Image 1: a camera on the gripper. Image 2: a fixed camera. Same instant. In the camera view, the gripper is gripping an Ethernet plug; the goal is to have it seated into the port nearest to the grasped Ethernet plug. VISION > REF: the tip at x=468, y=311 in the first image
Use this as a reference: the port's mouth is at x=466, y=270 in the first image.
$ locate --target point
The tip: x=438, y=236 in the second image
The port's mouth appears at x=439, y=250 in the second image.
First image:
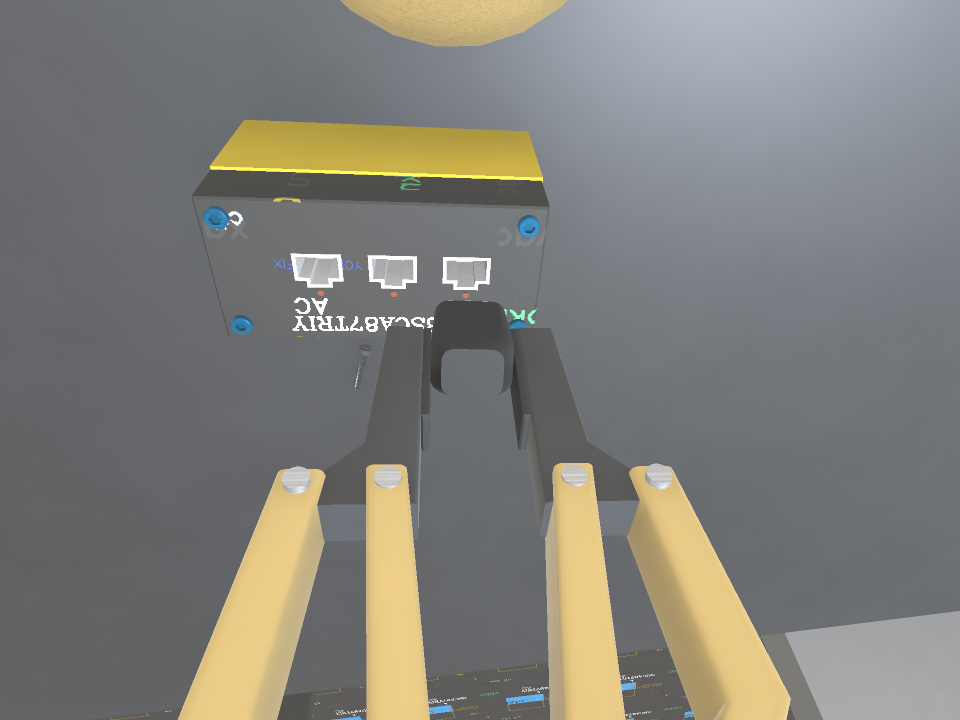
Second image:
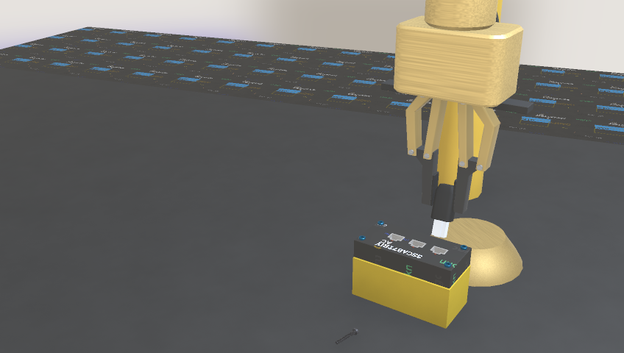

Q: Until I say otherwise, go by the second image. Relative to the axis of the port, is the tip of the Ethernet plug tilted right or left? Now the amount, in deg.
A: left, 5.4 degrees
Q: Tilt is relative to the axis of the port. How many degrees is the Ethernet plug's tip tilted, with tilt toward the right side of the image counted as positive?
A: -5.4°
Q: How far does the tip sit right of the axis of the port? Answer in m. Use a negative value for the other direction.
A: -0.001
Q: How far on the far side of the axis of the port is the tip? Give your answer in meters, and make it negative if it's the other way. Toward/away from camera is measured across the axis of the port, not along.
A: -0.003
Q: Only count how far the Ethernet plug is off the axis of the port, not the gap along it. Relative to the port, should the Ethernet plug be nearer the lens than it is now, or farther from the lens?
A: Farther
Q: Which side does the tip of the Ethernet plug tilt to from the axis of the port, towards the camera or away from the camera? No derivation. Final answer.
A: towards
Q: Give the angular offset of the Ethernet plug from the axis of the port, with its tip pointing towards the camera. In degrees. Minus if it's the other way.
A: +18.2
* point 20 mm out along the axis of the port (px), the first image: x=469, y=309
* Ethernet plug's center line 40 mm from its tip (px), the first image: x=471, y=362
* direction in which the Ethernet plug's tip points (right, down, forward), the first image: [-0.05, -0.35, 0.94]
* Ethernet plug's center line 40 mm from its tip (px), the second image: x=446, y=191
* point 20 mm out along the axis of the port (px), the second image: x=440, y=230
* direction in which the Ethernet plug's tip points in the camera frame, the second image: [-0.15, 0.98, 0.12]
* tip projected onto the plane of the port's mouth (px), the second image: x=437, y=251
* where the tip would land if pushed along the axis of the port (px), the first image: x=466, y=281
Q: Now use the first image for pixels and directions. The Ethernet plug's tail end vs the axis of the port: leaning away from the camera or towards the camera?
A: towards
